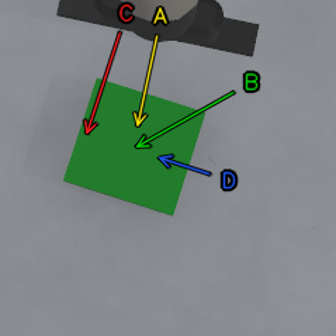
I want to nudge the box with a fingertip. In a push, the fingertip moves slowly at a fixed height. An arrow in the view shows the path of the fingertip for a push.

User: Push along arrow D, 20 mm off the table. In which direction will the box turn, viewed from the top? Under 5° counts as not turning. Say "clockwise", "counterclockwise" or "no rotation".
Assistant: no rotation
